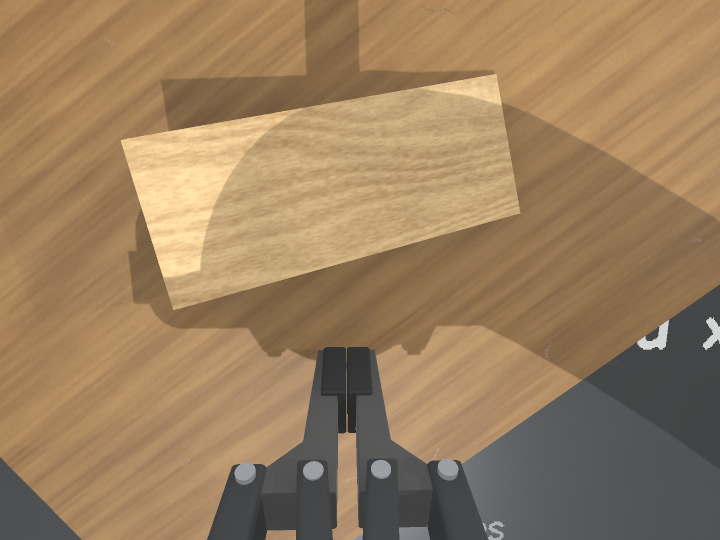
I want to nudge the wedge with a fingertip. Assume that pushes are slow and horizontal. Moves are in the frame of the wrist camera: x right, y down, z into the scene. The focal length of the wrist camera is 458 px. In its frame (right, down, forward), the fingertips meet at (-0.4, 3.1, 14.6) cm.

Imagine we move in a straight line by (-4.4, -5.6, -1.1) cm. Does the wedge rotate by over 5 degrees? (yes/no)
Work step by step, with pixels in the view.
The push goes from (346, 366) to (196, 183).
In the view, it goes mostly up.
The center of mass is at (301, 193).
The push's line passes left of the center of mass.
Pushing up, left of the center of mass, turns it clockwise.
Answer: yes

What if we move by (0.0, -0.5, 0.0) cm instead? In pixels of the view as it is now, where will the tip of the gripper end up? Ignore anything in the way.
(346, 350)
